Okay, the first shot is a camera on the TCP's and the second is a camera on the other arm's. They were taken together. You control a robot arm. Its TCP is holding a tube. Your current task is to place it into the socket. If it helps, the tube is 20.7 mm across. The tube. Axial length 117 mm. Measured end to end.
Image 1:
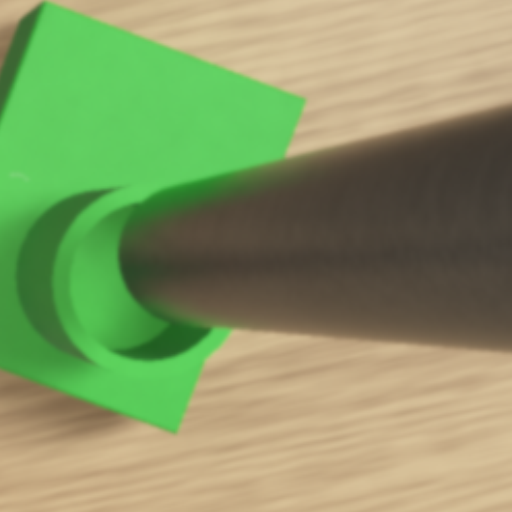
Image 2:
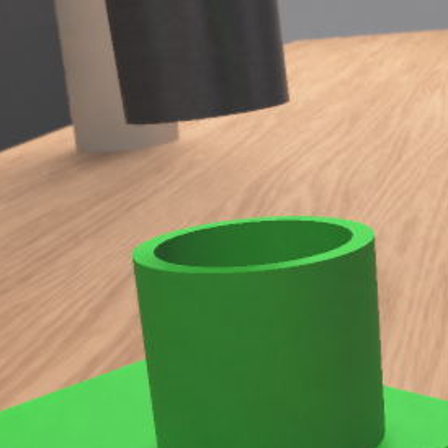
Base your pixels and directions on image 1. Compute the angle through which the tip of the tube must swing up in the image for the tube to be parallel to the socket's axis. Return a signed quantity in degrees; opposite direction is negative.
3
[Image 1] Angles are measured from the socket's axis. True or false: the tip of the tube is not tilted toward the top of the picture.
True
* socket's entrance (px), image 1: [149, 281]
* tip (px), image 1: [188, 254]
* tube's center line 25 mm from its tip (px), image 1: [260, 249]
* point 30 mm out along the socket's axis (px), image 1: [223, 291]
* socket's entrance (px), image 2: [253, 241]
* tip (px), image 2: [207, 111]
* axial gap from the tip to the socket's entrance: 16.5 mm
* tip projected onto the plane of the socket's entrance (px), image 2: [221, 241]
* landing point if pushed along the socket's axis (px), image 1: [150, 252]
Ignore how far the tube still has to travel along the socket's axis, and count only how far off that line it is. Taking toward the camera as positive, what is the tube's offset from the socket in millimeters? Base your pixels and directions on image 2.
-2.2 mm
